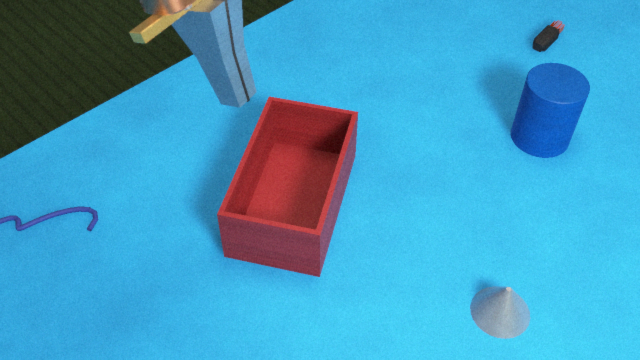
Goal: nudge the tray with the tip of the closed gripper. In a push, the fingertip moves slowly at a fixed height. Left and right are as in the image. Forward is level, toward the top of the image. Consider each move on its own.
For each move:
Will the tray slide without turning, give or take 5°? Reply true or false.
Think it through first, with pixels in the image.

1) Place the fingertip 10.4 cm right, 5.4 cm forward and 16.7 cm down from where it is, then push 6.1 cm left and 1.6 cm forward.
Center of mass: (293, 187)
Path: (395, 212) to (317, 196)
The line of the push goes through the center of mass.
That leaves almost no lever to turn it.
Answer: true

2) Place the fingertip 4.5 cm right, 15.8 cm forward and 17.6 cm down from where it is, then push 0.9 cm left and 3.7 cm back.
Center of mass: (293, 187)
Path: (318, 126) to (308, 157)
The line of the push goes through the center of mass.
That leaves almost no lever to turn it.
Answer: true
